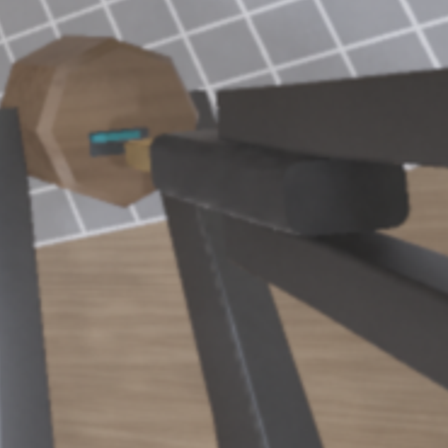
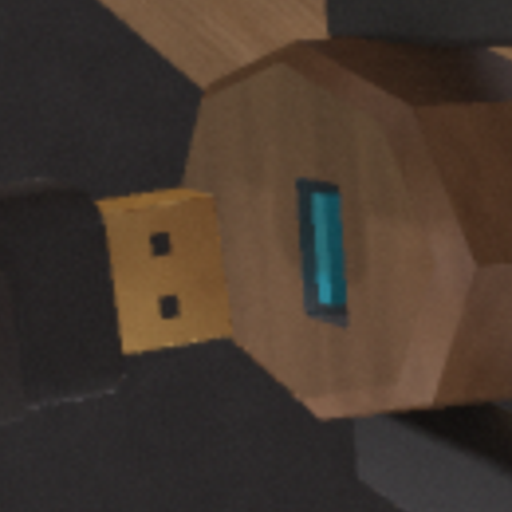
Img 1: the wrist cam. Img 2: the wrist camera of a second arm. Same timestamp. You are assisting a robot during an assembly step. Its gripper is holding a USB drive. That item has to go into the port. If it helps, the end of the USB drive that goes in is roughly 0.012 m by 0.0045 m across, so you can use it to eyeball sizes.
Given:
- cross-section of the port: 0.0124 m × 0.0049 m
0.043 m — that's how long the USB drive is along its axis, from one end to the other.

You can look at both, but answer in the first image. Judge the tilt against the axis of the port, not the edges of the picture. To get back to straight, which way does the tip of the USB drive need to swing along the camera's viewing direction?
Toward the camera
